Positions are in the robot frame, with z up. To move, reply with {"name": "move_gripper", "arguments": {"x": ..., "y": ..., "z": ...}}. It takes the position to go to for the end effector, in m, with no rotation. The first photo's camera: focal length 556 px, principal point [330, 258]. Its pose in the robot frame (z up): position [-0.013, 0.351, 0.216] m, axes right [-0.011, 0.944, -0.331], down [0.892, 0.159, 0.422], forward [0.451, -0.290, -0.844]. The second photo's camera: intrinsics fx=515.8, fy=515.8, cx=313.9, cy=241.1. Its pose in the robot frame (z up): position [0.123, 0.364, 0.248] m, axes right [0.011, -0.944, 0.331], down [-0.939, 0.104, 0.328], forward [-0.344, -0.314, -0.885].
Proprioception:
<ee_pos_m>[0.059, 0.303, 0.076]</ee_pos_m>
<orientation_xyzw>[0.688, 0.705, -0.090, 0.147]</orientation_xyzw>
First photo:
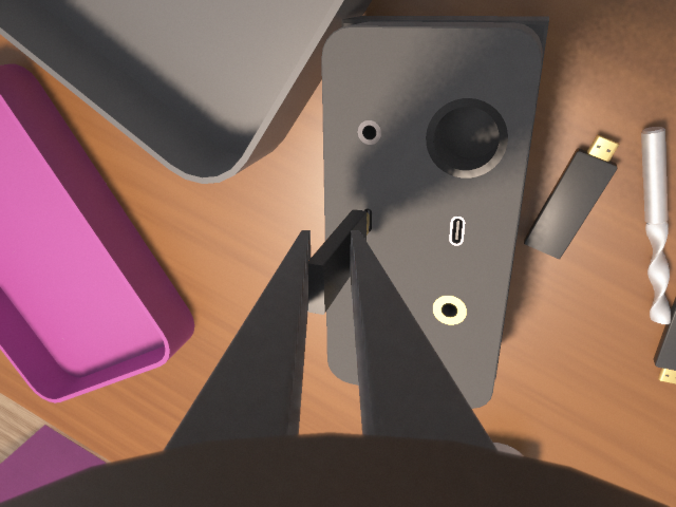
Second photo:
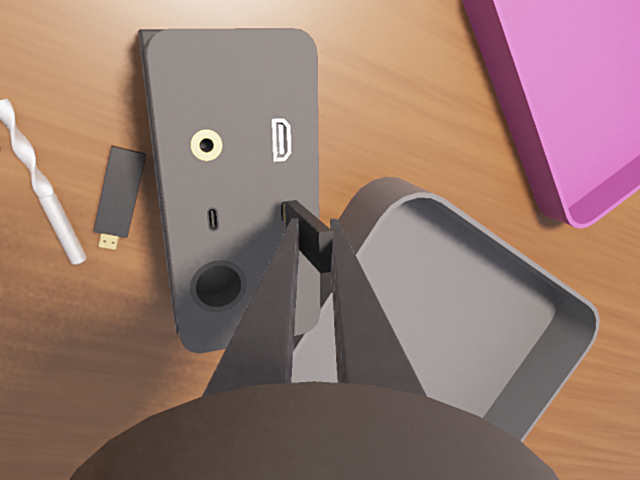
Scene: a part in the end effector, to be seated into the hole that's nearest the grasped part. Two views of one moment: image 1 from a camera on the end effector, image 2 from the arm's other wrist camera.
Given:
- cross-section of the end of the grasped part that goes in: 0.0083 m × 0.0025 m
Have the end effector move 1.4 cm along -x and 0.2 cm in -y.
{"name": "move_gripper", "arguments": {"x": 0.045, "y": 0.301, "z": 0.076}}
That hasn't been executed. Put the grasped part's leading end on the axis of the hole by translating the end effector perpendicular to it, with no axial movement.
{"name": "move_gripper", "arguments": {"x": 0.059, "y": 0.303, "z": 0.076}}
